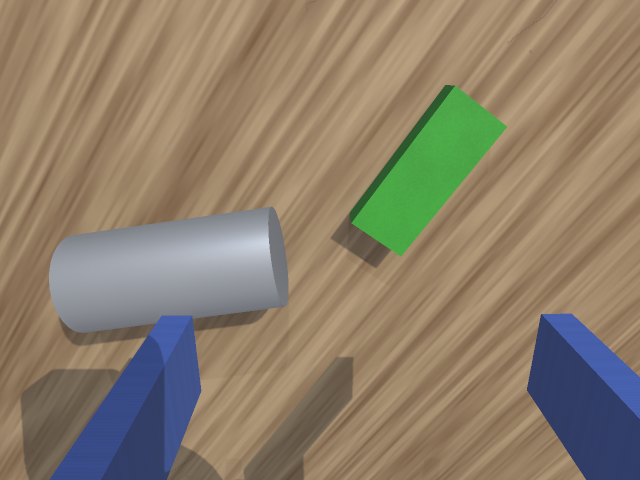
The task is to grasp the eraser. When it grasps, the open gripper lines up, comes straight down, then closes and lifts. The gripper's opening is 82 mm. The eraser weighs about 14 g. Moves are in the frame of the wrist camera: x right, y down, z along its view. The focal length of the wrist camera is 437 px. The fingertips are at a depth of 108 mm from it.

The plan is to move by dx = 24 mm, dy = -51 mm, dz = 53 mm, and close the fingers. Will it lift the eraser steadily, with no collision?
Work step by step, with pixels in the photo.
Open fingertips: (303, 176) and (527, 175)
Their height above the table: 7 mm
Way in: clear.
The fingers overlap it by 6 mm from their tips.
Width at the pads: 34 mm
Once gripped, the pads press on it head-on.
Weight: about 14 g
Center of mass: (422, 173), 1 mm horizontally from the middle of where it's gripped
The pads can hold that.
Answer: Yes.
